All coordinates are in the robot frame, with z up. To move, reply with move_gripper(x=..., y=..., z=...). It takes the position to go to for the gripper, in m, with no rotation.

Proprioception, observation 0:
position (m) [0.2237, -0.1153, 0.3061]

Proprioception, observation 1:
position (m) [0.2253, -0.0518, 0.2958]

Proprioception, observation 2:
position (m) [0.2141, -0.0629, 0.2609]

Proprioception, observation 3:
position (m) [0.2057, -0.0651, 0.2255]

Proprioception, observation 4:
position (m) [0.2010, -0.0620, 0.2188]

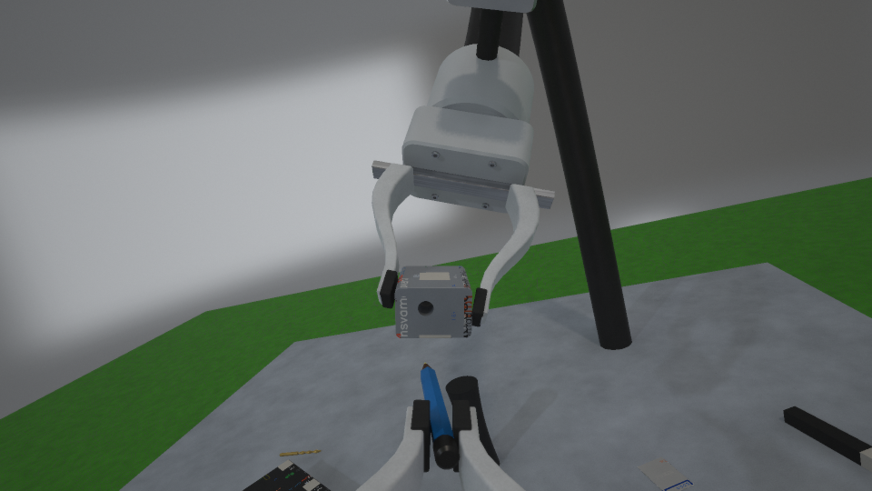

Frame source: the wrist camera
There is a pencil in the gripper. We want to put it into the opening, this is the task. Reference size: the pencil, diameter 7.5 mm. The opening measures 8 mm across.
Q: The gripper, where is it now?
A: [0.2010, -0.0620, 0.2188]

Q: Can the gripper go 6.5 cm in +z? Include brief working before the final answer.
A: Now at [0.2010, -0.0620, 0.2188]
Move by [0.0000, 0.0000, 0.0650]
x: 0.2010 + 0.0000 = 0.2010
y: -0.0620 + 0.0000 = -0.0620
z: 0.2188 + 0.0650 = 0.2838
Answer: move_gripper(x=0.2010, y=-0.0620, z=0.2838)
